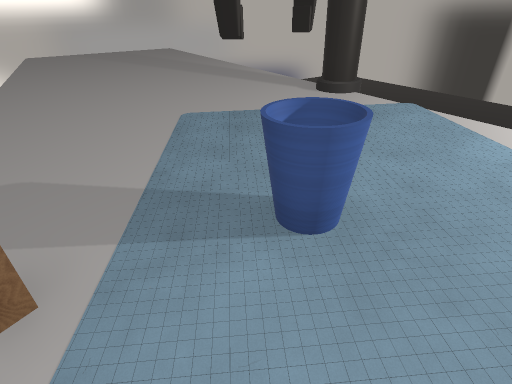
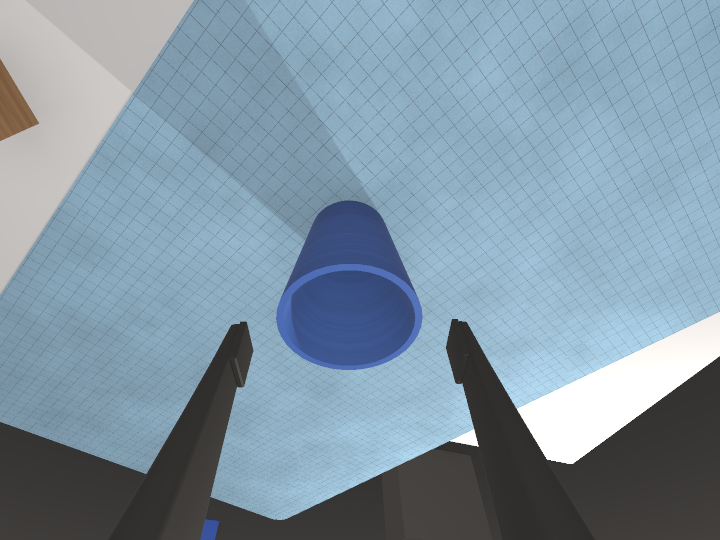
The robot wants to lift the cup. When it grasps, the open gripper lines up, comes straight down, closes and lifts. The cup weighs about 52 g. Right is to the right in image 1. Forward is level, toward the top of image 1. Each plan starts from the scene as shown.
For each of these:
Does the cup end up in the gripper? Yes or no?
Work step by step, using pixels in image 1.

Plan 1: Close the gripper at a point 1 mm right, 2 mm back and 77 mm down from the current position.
Open fingertips: (242, 165) and (296, 137)
Their height above the table: 46 mm
Way in: clear.
The fingers overlap it by 35 mm from their tips.
They meet a corner or a slope.
That's too steep for friction to hold.
Answer: No

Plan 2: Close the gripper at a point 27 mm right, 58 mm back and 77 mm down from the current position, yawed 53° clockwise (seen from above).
Open fingertips: (263, 185) and (378, 186)
Their height above the table: 46 mm
Way in: clear.
The fingers overlap it by 35 mm from their tips.
They meet a corner or a slope.
That's too steep for friction to hold.
Answer: No
